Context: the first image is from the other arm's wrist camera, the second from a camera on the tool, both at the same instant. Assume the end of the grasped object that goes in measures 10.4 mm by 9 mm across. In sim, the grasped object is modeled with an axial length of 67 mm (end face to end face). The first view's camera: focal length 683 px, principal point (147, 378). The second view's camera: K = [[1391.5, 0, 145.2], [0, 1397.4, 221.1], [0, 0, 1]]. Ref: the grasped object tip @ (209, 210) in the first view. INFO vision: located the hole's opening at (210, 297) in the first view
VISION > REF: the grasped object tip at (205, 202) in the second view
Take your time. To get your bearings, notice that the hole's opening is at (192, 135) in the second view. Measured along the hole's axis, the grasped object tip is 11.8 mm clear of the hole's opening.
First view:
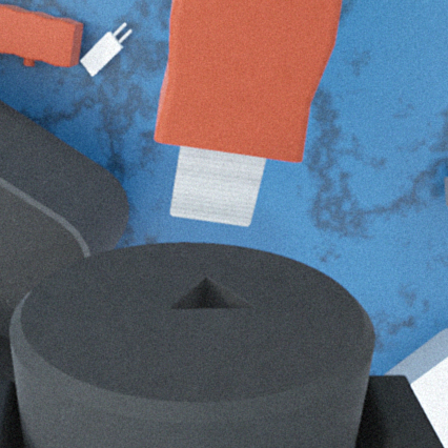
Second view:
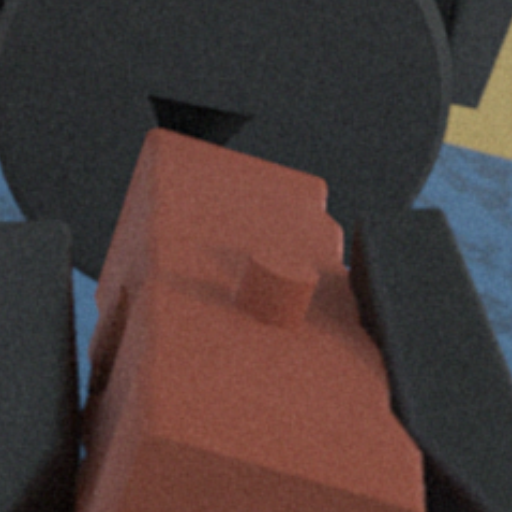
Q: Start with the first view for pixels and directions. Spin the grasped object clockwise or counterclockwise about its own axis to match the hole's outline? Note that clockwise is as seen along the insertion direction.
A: counterclockwise

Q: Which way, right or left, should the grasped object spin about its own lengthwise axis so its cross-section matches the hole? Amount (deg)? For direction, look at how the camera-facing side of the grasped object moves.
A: right, 4°

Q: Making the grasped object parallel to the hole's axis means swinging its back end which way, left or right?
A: left

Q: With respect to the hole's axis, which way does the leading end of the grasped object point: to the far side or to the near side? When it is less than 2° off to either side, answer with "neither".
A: far side

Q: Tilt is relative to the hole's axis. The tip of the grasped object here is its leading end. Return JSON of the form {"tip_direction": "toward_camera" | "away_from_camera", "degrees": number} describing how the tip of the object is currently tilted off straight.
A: {"tip_direction": "away_from_camera", "degrees": 7}

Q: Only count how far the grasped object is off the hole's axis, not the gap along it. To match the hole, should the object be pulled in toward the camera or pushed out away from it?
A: Pulled in

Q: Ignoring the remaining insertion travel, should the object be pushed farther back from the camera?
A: No.

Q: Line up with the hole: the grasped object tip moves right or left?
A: right

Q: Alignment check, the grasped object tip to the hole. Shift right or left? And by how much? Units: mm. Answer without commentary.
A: right, 0.7 mm
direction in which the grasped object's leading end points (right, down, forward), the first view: [-0.12, 0.75, 0.65]
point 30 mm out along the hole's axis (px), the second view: (229, 282)
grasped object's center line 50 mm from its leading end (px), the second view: (225, 449)
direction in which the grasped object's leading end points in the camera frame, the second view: [0.01, -0.33, 0.94]
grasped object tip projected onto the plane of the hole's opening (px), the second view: (192, 150)
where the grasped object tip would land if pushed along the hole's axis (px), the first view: (205, 291)
